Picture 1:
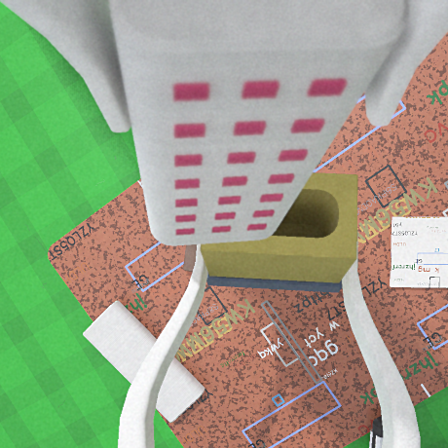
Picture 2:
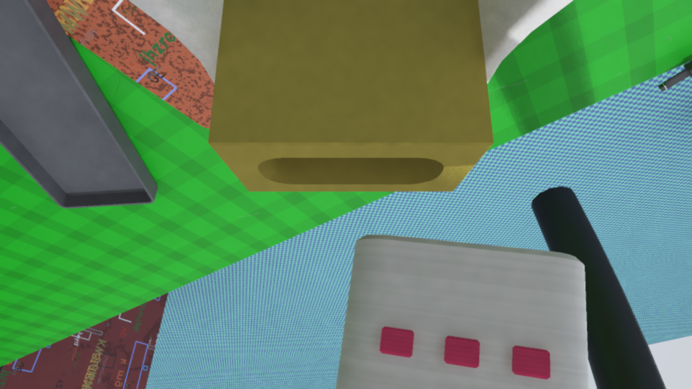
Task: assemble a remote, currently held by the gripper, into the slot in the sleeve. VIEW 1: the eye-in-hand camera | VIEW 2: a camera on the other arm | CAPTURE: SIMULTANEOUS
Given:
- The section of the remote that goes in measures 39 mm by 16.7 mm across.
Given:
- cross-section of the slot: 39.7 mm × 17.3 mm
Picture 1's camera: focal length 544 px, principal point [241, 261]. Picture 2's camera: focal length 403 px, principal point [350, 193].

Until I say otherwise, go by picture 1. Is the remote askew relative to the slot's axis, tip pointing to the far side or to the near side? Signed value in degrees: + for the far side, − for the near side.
2

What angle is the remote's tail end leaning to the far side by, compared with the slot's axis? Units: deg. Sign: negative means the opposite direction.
-2

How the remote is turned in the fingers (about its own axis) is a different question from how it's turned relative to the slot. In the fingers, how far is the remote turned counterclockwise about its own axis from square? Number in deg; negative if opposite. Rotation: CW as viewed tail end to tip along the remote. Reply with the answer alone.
5

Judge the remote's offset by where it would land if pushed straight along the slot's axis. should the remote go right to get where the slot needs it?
yes

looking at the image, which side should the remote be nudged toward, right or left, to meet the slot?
right

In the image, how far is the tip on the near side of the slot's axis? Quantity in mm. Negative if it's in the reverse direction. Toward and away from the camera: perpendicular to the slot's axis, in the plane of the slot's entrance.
7.6

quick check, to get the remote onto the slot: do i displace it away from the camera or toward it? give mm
away from the camera, 7.6 mm

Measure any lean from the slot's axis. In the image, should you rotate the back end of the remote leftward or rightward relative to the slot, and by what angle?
Leftward, 8°

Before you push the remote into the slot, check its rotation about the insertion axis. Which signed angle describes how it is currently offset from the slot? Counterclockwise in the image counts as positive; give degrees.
+9°

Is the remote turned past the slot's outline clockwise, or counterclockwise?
counterclockwise
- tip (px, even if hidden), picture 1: [214, 217]
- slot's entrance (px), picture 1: [280, 211]
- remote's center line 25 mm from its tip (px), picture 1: [220, 188]
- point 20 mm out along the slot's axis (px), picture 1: [283, 189]
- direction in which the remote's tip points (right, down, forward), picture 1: [-0.11, 0.22, 0.97]
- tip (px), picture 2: [462, 250]
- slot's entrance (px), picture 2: [350, 172]
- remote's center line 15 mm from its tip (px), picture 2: [457, 336]
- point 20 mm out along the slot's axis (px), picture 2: [350, 264]
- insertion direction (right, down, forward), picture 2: [0.00, -0.96, 0.29]
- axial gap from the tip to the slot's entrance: 18.6 mm
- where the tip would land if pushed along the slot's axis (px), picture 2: [454, 156]
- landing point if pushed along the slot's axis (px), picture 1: [218, 234]
